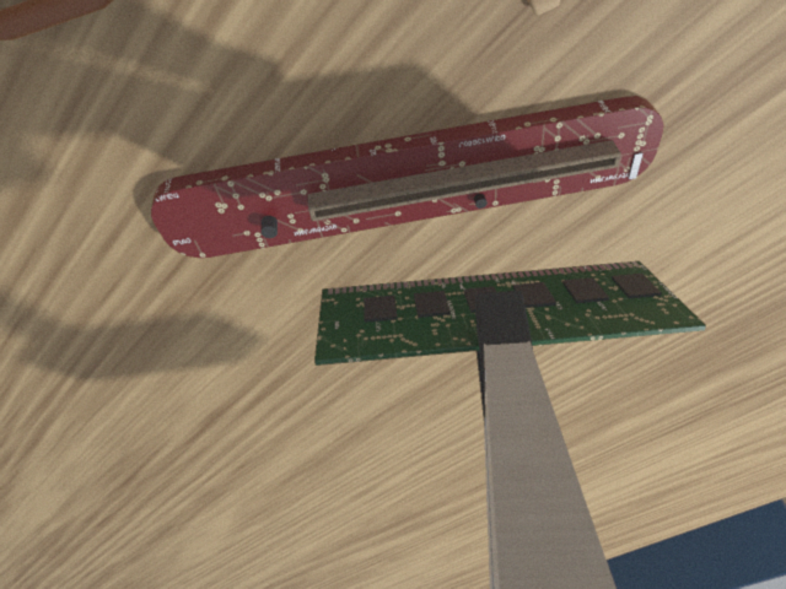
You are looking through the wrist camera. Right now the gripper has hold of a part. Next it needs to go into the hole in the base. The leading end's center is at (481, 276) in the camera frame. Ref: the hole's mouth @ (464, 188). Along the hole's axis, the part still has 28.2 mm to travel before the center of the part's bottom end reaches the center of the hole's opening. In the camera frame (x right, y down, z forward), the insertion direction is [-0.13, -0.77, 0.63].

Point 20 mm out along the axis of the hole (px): (479, 231)
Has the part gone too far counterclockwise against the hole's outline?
No
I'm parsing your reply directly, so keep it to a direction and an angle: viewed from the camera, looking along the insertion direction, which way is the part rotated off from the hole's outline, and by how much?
clockwise 4.7°
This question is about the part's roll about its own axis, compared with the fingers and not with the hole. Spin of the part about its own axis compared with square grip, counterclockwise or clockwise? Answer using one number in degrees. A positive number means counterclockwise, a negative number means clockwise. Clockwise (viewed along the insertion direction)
-4.4
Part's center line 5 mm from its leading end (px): (484, 284)
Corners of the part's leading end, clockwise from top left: (330, 287), (631, 261), (630, 265), (330, 292)
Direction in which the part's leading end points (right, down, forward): [-0.06, -0.49, 0.87]
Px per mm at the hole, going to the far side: 2.4
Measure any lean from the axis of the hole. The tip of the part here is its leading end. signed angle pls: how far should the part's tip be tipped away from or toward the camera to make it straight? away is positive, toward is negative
-21.7°
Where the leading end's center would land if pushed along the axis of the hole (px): (461, 213)
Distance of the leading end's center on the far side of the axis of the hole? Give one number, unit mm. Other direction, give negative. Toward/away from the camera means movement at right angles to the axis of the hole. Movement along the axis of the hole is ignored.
9.9
